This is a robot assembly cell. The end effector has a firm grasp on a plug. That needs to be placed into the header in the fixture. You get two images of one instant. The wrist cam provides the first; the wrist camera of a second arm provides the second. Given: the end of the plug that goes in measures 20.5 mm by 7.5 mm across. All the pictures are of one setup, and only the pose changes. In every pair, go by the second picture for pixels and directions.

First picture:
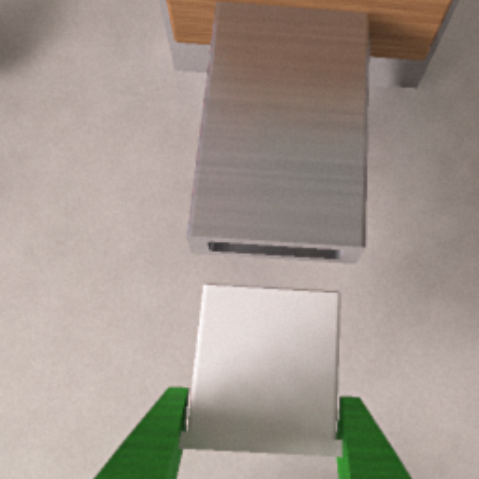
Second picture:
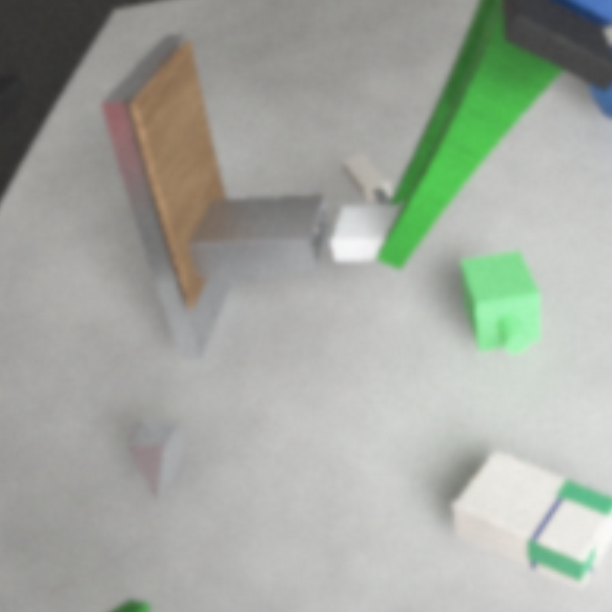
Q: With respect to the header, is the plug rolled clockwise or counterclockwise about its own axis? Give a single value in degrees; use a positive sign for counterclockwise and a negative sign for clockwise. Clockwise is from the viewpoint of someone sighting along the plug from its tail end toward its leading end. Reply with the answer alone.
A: 0.0

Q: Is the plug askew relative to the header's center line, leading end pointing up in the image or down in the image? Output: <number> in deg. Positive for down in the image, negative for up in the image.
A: 0.0

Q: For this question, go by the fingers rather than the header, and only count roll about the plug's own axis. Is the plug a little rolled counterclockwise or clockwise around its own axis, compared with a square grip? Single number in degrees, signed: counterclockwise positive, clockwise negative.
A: 0.0

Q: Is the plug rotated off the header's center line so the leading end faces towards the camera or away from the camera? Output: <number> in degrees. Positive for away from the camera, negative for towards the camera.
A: 0.0

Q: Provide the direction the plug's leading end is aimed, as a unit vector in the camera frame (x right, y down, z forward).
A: [-1.00, 0.03, 0.07]

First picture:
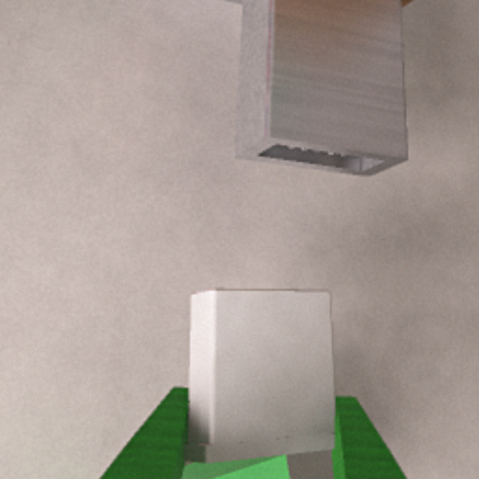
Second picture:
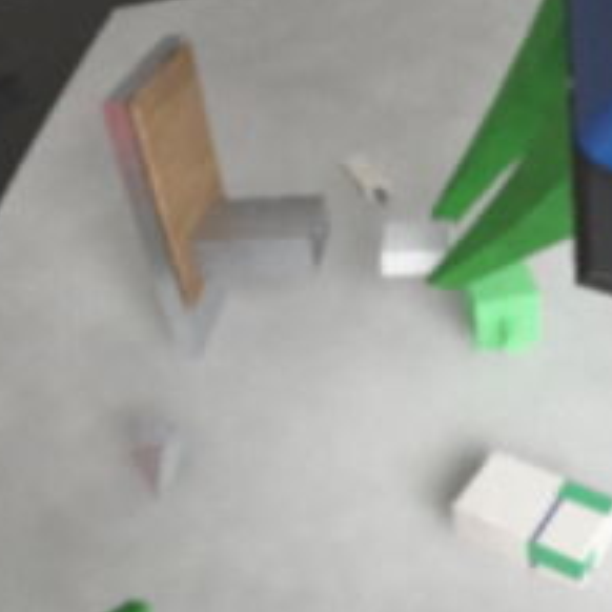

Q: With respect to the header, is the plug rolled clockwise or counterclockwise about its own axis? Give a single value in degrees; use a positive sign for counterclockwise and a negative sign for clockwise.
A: -5.8

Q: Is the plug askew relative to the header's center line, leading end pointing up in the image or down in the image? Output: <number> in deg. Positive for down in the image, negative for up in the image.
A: 1.6

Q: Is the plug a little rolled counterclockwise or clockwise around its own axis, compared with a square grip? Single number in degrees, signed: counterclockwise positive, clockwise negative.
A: -29.7

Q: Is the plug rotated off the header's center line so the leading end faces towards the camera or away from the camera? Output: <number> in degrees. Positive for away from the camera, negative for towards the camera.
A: -3.0

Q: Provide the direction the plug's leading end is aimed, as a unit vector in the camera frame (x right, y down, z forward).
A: [-1.00, 0.06, 0.02]

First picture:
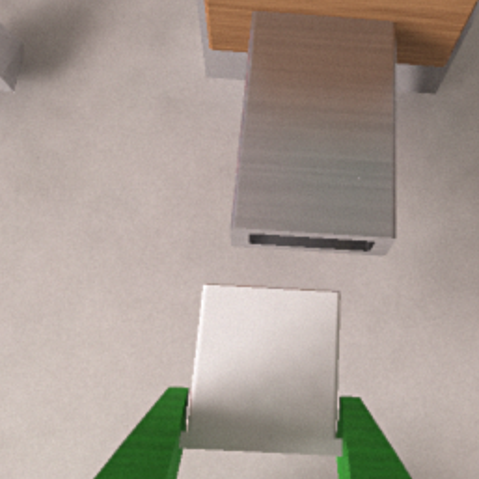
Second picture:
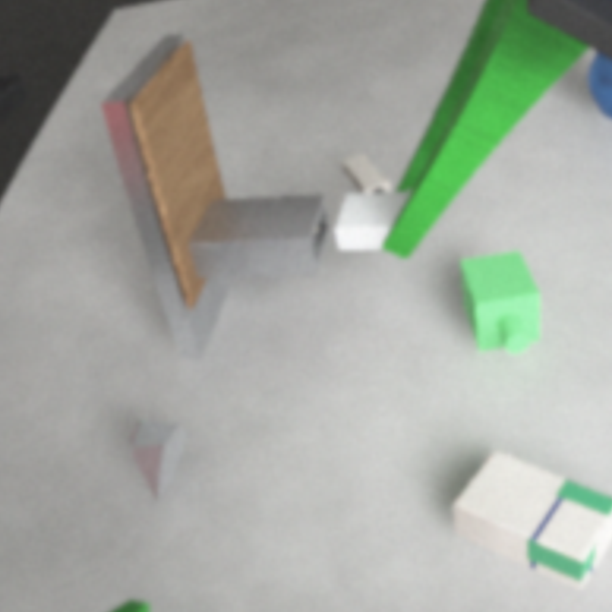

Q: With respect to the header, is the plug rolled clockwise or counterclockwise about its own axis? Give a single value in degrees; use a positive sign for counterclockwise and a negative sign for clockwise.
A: 0.0

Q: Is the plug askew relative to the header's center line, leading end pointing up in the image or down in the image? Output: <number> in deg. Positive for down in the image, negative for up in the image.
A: -0.3

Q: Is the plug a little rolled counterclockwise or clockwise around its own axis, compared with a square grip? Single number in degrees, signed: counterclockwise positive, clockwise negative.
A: 0.0

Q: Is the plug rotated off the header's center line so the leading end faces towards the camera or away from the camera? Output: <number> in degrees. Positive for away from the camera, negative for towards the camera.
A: -0.4

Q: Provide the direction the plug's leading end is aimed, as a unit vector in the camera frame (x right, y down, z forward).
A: [-1.00, 0.03, 0.06]
